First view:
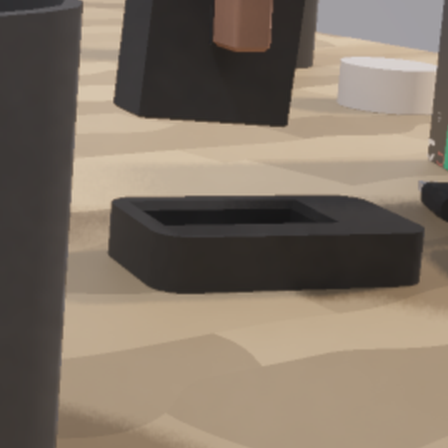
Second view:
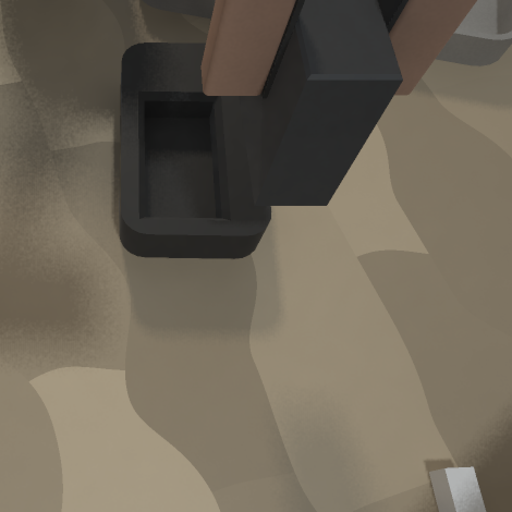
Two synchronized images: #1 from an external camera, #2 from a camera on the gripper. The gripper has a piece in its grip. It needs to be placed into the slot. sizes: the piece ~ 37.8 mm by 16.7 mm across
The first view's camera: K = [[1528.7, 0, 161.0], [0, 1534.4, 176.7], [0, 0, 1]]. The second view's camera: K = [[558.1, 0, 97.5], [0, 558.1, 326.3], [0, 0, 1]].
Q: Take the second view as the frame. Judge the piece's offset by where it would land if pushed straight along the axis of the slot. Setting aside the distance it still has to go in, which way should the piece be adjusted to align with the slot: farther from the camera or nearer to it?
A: Farther

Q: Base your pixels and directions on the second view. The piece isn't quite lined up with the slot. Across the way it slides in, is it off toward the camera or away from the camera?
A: toward

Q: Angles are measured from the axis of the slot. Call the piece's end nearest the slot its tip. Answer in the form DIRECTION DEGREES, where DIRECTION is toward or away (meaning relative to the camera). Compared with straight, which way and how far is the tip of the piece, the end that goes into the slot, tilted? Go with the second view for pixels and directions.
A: toward 3

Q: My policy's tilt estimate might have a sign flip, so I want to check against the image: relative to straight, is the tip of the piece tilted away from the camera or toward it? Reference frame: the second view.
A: The tip is tilted toward the camera.

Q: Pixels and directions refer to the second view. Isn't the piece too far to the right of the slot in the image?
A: Yes

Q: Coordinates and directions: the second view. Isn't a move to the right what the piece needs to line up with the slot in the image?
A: No

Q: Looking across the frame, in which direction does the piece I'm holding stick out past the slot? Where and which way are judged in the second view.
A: To the right.
